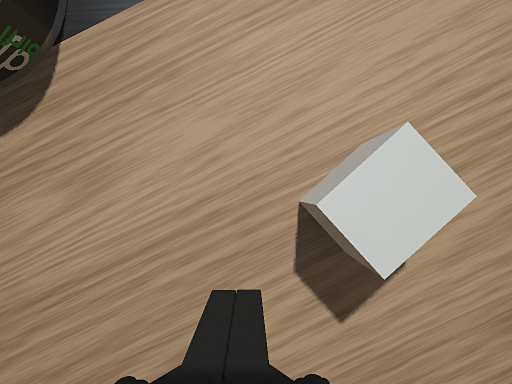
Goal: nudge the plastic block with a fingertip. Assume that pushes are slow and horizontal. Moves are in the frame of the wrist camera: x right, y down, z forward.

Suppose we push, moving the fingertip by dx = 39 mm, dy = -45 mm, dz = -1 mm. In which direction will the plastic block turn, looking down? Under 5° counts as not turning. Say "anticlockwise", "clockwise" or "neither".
clockwise

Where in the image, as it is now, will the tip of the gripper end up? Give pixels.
[345, 187]

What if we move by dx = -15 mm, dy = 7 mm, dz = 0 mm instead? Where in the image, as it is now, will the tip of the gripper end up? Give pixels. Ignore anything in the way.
[195, 329]

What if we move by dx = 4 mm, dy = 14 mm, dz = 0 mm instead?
[247, 349]
